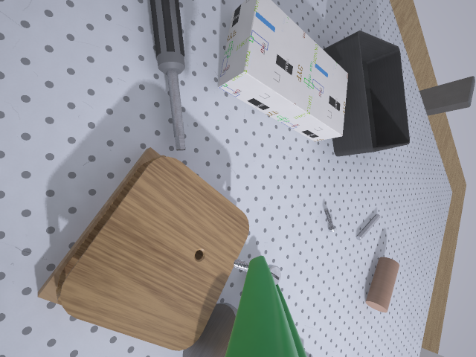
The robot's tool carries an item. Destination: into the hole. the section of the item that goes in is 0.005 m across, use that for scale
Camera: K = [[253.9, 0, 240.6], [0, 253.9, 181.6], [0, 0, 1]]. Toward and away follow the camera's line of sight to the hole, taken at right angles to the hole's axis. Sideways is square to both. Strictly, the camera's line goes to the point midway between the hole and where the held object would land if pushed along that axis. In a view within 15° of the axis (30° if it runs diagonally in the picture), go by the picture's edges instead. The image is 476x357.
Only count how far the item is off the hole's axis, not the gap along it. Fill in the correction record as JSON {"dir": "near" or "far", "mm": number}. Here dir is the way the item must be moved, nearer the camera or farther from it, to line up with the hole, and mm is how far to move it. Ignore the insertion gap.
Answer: {"dir": "near", "mm": 1.8}
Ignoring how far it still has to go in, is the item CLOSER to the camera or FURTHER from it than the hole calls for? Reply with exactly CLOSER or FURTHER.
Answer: FURTHER
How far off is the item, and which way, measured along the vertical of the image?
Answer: 2.7 mm toward the top
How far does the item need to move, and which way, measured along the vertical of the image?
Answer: 2.7 mm toward the bottom
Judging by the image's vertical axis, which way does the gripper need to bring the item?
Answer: Down
